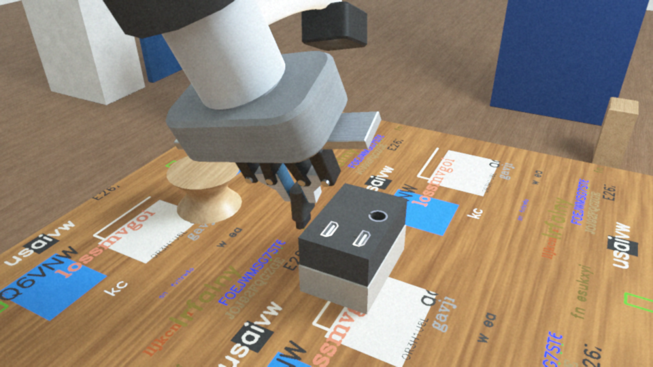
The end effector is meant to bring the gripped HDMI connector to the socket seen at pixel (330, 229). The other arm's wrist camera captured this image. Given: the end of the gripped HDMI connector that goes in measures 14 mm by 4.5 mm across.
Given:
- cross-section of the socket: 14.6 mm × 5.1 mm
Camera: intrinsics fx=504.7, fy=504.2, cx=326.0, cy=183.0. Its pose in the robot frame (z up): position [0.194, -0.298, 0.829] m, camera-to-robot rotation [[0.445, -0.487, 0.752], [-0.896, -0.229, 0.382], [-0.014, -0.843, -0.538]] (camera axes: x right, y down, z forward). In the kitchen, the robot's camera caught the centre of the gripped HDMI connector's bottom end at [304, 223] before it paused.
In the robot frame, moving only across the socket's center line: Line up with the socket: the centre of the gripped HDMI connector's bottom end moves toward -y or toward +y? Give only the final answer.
-y
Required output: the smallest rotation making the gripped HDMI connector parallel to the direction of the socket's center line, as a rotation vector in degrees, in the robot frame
[-1, 4, 0]
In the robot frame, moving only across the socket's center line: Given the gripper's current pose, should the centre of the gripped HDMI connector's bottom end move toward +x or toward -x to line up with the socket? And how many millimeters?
+x, 10.5 mm
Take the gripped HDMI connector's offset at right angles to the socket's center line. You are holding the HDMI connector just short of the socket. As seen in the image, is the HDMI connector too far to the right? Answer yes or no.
No
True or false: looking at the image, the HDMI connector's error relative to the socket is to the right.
False
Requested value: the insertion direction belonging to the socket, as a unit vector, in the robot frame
[0.00, 0.00, -1.00]
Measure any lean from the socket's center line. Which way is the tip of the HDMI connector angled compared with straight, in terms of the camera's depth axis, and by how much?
Away from the camera, 4°
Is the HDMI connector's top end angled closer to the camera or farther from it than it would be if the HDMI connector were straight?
It's angled closer to the camera.
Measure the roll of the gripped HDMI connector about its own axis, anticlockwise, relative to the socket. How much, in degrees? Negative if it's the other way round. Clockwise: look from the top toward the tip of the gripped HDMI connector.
1
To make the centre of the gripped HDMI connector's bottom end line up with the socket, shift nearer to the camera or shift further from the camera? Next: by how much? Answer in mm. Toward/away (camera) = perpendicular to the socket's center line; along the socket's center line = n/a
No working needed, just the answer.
Further, 3.0 mm
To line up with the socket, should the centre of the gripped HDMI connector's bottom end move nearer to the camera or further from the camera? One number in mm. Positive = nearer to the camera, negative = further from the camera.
-3.0
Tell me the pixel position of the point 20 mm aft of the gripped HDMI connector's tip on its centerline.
[302, 198]
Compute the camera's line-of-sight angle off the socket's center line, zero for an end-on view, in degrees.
52 degrees
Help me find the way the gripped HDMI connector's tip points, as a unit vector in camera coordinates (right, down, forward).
[0.03, 0.80, 0.60]
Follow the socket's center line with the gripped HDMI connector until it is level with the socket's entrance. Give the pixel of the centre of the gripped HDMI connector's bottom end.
[304, 232]
